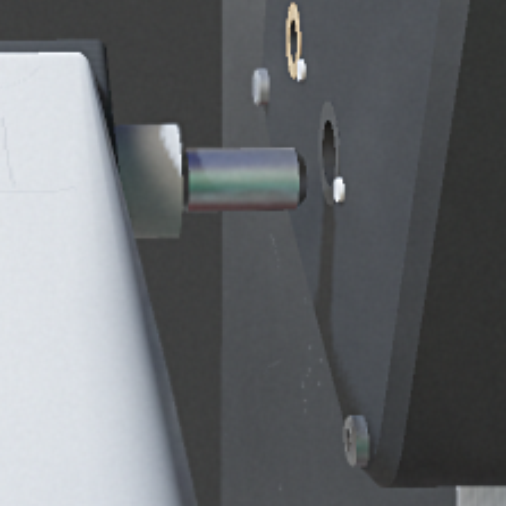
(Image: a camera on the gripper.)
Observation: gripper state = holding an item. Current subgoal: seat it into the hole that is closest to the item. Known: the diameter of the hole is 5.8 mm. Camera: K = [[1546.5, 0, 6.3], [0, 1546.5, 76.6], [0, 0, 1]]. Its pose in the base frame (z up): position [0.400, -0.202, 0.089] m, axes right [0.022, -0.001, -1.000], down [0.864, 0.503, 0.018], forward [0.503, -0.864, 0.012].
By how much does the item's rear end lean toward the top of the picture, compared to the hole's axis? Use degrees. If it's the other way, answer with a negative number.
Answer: 0
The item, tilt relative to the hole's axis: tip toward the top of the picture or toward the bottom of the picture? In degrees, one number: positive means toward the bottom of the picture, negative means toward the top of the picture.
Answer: 0
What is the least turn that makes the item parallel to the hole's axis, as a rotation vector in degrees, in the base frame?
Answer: [0, 0, 0]
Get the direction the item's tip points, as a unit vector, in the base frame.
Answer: [0.00, 0.00, -1.00]
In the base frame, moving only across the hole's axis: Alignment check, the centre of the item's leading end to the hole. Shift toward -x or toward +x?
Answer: -x
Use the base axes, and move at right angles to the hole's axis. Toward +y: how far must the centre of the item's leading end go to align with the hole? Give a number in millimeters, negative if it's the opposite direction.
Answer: -1.6
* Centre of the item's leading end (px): (302, 178)
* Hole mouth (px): (329, 152)
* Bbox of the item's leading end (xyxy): [299, 156, 307, 200]
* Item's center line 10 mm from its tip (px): (188, 180)
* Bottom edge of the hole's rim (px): (330, 185)
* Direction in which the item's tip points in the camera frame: [1.00, -0.02, -0.01]
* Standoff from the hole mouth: 2.4 mm
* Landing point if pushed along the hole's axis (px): (331, 178)
